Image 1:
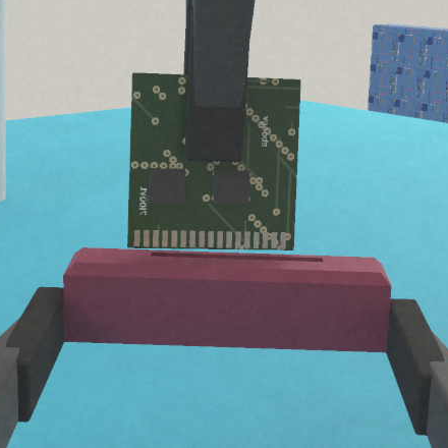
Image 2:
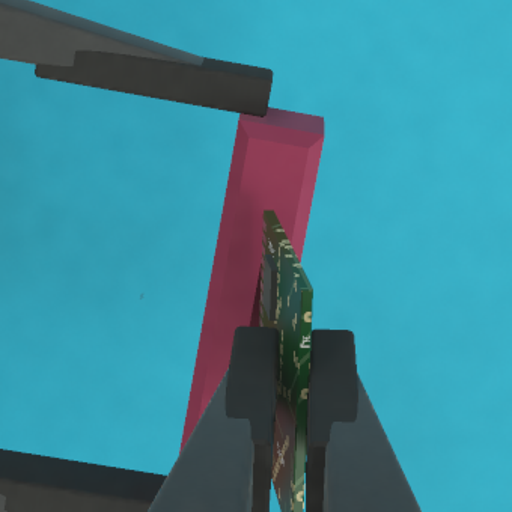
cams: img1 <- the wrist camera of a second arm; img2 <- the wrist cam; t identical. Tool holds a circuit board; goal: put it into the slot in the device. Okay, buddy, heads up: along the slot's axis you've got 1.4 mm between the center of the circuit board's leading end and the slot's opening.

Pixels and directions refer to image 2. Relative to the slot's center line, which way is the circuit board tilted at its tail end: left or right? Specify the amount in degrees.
10° right
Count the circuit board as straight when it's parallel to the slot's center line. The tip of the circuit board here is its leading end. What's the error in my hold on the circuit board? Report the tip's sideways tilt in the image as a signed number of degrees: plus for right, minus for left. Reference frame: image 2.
-10°
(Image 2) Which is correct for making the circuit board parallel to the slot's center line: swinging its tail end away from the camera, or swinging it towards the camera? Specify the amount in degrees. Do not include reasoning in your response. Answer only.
1° towards
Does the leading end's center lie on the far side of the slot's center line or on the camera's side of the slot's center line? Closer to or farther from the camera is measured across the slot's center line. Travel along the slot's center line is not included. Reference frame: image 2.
Camera's side
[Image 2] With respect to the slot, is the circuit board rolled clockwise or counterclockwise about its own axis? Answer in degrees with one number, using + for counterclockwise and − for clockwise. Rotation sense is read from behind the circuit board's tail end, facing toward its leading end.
8
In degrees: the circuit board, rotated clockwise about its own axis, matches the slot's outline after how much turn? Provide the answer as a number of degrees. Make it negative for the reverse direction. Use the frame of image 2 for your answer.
8
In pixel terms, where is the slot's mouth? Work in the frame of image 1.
[237, 257]
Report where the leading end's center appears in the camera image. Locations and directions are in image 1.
[211, 248]
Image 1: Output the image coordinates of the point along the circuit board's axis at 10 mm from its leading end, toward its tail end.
[212, 203]
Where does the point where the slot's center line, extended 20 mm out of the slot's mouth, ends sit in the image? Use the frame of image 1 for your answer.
[240, 168]
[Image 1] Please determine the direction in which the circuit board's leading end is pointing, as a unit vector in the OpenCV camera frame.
[-0.04, 1.00, 0.08]
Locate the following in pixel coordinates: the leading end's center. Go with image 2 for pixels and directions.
[264, 319]
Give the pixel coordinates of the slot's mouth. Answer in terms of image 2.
[253, 348]
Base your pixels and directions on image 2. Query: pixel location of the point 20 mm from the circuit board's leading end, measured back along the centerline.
[282, 368]
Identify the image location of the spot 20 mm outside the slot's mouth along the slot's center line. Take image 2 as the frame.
[247, 396]
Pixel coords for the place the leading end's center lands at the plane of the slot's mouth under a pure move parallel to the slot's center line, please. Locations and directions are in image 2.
[264, 316]
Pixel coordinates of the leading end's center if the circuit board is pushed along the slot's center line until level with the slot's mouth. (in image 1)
[211, 254]
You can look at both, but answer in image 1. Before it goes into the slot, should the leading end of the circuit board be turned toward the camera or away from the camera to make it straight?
away
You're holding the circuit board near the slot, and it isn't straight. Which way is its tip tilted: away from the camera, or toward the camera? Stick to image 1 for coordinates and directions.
toward
